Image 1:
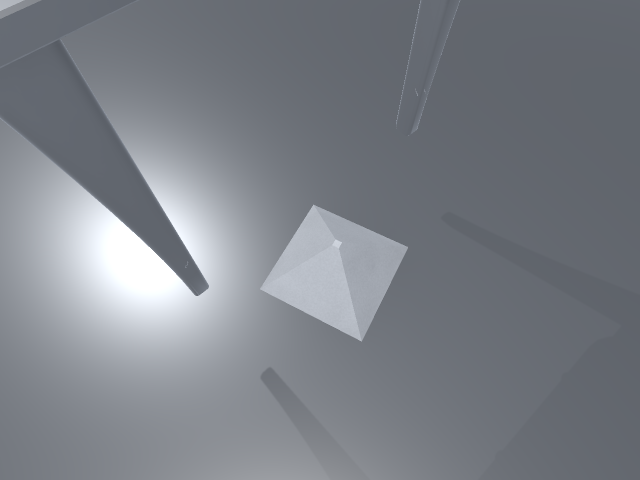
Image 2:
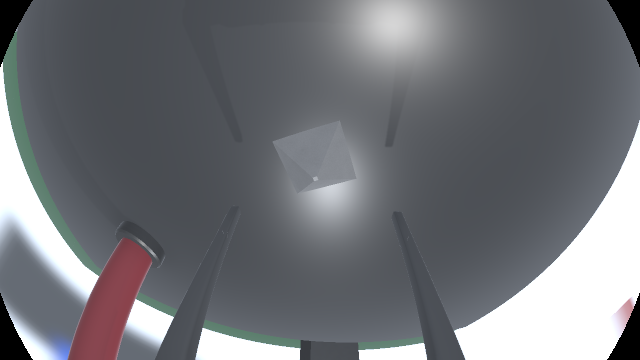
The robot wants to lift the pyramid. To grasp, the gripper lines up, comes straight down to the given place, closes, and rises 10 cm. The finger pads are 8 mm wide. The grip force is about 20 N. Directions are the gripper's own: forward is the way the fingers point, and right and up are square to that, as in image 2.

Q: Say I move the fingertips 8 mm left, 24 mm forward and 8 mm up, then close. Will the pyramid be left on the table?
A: Yes.

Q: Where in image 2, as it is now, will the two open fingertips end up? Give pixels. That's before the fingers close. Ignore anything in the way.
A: (237, 177) and (375, 182)

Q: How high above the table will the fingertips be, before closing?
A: 17 mm
